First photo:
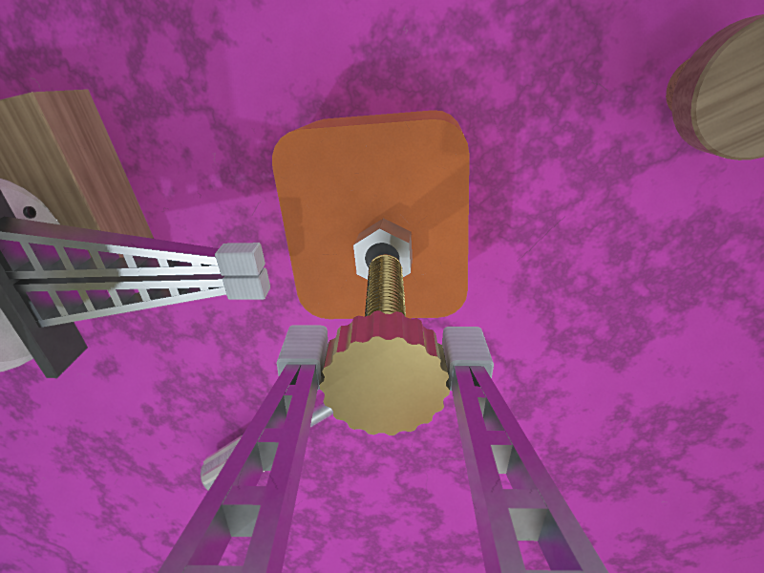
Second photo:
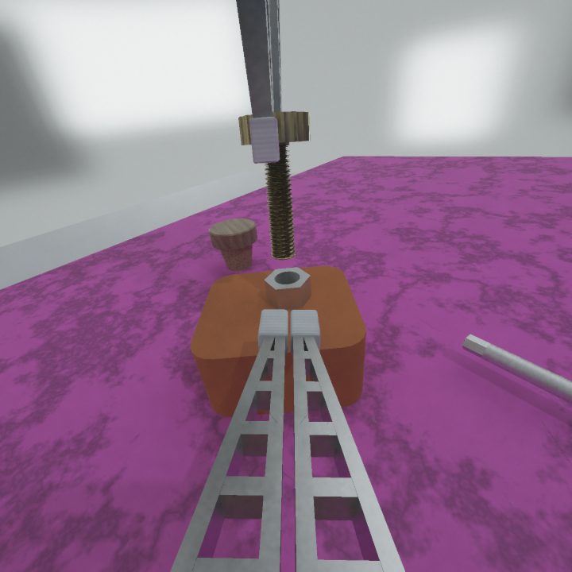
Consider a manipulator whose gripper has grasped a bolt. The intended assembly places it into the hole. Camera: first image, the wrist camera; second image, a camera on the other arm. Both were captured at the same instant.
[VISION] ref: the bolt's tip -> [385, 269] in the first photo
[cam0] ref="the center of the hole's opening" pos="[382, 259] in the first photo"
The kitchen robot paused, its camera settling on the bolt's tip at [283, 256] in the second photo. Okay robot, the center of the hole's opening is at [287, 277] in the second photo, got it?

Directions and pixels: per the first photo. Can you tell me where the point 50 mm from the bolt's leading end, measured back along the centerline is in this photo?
[384, 360]

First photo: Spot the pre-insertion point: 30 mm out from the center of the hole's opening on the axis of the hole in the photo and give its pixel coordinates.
[371, 297]

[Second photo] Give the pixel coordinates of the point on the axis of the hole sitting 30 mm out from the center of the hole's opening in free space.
[281, 220]

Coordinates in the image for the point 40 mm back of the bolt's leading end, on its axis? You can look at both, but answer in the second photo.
[277, 169]

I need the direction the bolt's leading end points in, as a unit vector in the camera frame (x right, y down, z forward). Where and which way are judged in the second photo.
[0.06, 0.90, 0.44]

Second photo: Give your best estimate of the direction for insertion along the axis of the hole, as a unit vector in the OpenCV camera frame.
[0.10, 0.85, 0.52]

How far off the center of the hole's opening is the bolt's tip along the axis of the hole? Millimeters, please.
11 mm

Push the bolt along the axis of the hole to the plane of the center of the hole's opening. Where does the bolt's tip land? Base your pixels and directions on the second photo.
[285, 275]

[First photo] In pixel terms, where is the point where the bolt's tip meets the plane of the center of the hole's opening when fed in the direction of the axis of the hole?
[388, 257]

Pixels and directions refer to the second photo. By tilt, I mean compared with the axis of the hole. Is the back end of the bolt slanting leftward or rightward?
It slants rightward.

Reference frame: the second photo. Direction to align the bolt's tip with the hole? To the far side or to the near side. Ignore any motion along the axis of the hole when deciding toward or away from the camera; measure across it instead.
Near side

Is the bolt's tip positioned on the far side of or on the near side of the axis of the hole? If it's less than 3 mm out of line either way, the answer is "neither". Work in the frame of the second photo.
neither

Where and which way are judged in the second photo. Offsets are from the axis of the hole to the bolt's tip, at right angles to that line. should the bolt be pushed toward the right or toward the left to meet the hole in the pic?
toward the right

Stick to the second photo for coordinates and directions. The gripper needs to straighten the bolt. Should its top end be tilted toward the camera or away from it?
toward

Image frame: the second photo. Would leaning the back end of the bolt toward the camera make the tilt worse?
No

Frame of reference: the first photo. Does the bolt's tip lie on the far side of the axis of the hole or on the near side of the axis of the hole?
Near side

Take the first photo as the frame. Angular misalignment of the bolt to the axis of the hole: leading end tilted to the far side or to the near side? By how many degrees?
0 deg
